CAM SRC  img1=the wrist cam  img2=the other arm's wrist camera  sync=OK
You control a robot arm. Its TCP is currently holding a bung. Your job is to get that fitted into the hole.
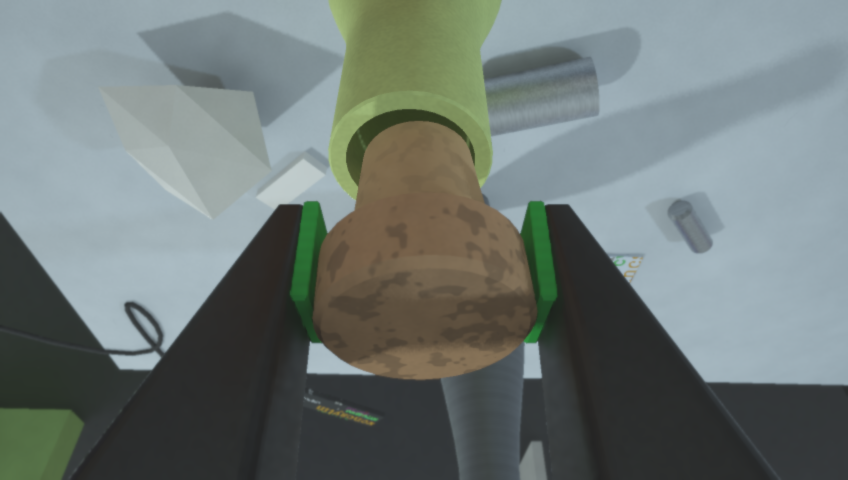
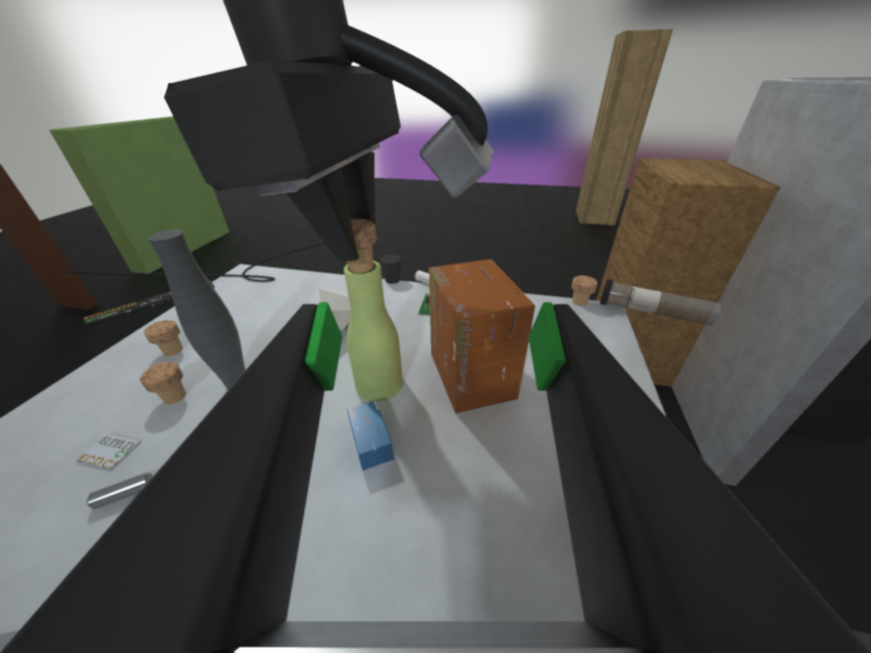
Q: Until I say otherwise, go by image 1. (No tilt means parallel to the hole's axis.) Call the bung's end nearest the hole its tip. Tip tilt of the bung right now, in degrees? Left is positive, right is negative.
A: +2°
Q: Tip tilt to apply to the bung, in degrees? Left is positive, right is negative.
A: -2°
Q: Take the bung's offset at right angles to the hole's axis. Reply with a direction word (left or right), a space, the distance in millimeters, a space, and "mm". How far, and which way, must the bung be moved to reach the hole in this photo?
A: left 1 mm
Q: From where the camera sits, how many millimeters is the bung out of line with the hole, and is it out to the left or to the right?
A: 1 mm, to the right
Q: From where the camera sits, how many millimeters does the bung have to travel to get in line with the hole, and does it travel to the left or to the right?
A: 1 mm, to the left
